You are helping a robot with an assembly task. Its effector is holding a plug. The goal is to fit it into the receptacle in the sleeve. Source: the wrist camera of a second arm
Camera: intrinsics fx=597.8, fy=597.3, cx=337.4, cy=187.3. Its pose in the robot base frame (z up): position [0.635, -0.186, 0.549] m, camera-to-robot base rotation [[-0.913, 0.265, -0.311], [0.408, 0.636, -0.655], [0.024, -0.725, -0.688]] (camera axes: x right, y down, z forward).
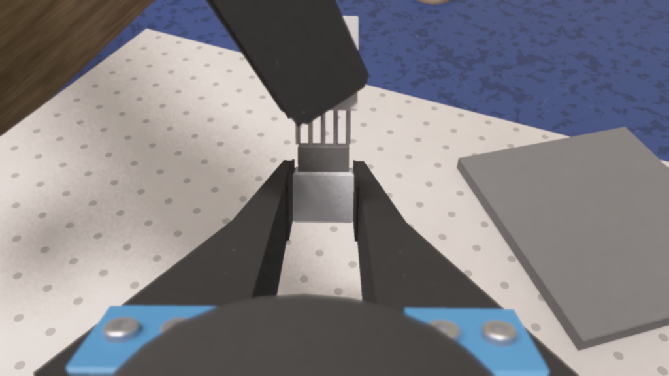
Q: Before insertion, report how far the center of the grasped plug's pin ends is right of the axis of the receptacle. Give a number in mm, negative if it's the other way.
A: -0.2

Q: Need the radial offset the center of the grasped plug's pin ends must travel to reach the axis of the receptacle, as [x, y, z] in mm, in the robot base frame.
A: [-21.1, -48.4, -28.0]

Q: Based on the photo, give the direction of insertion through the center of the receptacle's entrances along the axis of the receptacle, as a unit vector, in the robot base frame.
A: [0.18, 0.43, -0.88]

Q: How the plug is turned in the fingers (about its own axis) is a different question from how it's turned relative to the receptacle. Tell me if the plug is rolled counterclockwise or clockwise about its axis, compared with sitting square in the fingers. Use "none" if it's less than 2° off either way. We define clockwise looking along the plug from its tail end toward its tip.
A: clockwise

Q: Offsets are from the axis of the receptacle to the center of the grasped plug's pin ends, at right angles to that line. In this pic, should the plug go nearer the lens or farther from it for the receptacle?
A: Farther

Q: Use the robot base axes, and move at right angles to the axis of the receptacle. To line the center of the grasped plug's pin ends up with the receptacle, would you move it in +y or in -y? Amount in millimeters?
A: -y, 48.4 mm

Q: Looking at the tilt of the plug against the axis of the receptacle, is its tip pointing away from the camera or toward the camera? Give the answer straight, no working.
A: toward
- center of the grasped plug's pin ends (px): (323, 144)
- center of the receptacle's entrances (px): (323, 144)
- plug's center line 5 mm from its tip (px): (323, 119)
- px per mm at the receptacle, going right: 3.3
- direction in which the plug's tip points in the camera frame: [0.00, 0.99, 0.17]
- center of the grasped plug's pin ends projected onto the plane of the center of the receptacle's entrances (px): (322, 201)
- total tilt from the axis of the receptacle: 6°
